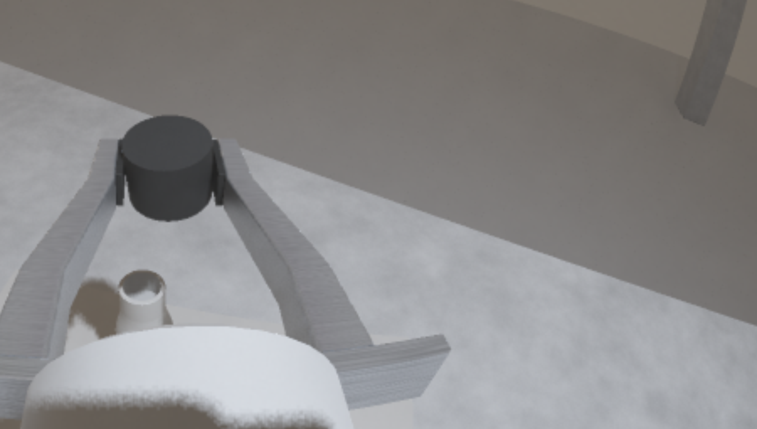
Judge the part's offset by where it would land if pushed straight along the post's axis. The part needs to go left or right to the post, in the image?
Left
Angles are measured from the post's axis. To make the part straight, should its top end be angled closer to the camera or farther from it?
It should be angled farther from the camera.
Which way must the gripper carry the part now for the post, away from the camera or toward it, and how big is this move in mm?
Away from the camera, 30.3 mm.
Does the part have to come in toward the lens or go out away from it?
out
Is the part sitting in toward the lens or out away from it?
in
